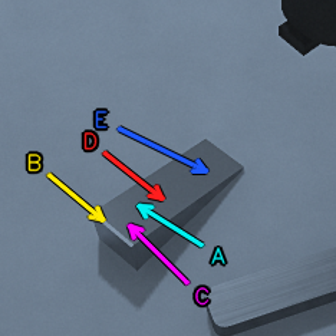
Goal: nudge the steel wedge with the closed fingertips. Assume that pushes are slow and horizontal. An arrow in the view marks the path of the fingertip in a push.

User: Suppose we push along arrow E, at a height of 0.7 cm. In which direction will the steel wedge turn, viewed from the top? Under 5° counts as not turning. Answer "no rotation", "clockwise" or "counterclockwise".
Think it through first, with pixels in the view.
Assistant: The push goes from [119, 129] to [205, 170].
In the view, it goes mostly right.
The center of mass is at [157, 208].
The push's line passes above the center of mass.
Pushing right, above the center of mass, turns it clockwise.
Answer: clockwise
